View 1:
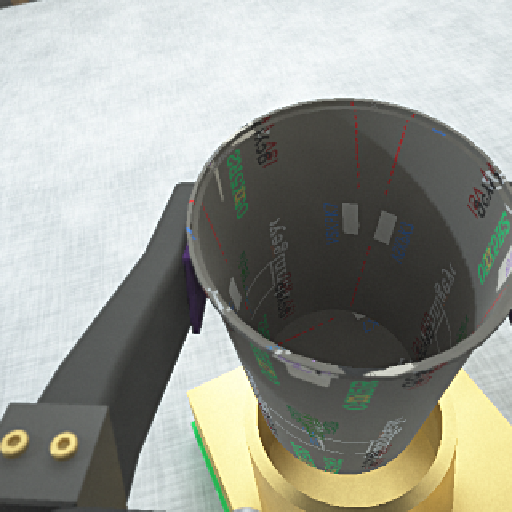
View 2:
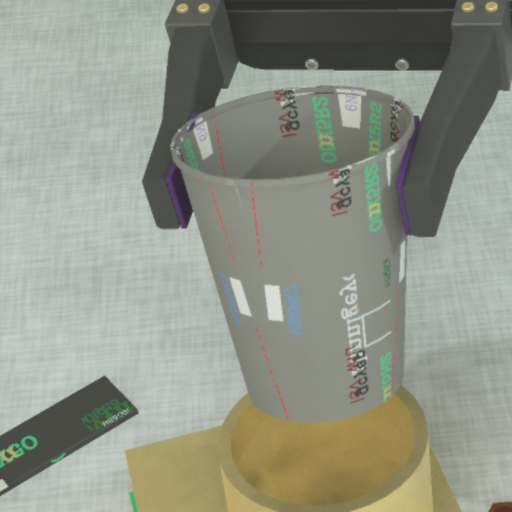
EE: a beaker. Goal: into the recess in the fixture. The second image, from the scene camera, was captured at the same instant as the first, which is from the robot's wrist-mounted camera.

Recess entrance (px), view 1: [346, 409]
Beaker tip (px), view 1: [338, 383]
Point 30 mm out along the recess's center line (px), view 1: [342, 354]
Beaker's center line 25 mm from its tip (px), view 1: [341, 346]
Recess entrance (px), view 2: [322, 436]
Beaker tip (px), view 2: [325, 379]
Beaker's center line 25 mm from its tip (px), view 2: [317, 314]
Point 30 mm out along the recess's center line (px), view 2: [315, 370]
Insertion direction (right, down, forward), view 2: [0.07, 0.82, 0.57]
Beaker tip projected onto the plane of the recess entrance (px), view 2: [331, 426]
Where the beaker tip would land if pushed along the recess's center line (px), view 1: [342, 423]
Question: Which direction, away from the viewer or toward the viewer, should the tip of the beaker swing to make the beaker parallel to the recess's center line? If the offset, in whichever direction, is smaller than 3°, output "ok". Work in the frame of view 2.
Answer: Away
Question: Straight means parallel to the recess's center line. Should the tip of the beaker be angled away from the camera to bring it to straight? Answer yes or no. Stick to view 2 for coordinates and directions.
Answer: yes
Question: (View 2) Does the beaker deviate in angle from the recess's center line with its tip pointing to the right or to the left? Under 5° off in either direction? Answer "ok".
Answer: ok
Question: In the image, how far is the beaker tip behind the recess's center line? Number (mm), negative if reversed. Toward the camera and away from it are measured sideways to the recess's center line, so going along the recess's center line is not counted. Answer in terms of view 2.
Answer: +4
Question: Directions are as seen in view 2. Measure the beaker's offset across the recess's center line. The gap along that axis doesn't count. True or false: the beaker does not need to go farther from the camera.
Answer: True
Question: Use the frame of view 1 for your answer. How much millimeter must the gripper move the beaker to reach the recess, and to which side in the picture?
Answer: 2 mm to the right
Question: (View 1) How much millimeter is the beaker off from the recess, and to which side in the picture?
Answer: 2 mm to the left
